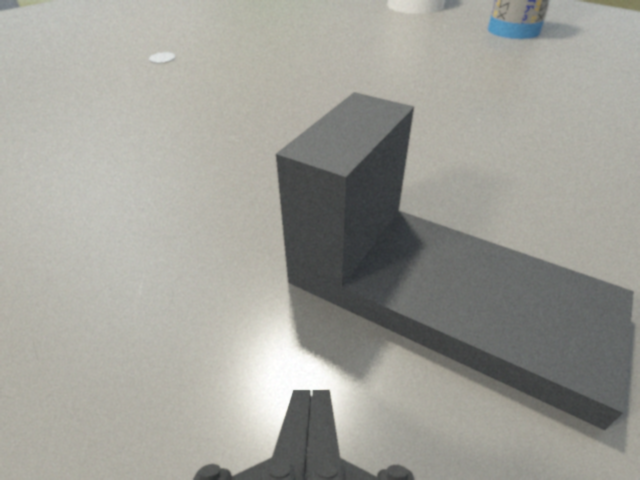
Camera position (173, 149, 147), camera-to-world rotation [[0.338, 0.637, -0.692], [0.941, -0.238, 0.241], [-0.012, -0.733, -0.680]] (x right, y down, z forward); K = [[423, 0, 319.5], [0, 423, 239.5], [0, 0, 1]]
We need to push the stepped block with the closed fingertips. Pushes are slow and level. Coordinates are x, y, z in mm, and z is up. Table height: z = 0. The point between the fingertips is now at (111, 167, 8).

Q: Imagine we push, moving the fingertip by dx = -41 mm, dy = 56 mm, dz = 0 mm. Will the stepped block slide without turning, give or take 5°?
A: No
